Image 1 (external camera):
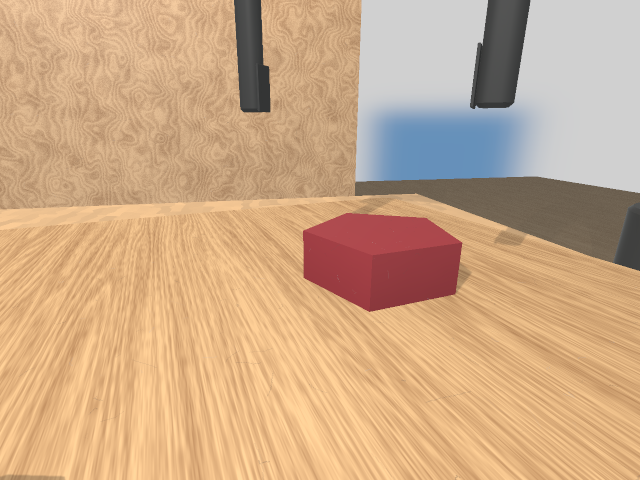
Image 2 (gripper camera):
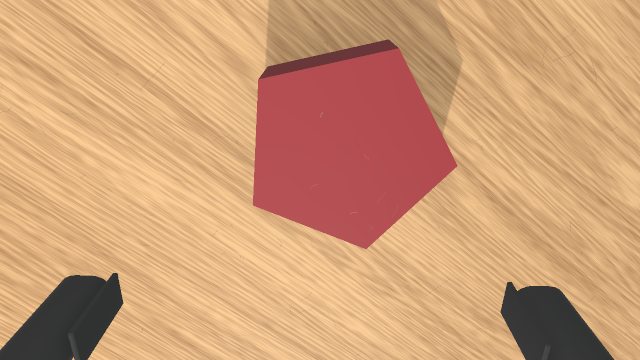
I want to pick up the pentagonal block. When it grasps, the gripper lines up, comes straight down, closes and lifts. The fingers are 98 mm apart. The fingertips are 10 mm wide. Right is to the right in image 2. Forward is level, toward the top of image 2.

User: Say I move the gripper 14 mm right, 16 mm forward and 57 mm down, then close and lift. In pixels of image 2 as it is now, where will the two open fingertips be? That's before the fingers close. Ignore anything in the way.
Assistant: (219, 152) and (492, 158)

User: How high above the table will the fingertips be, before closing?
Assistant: 28 mm

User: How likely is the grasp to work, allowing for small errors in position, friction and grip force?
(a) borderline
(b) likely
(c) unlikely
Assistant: a
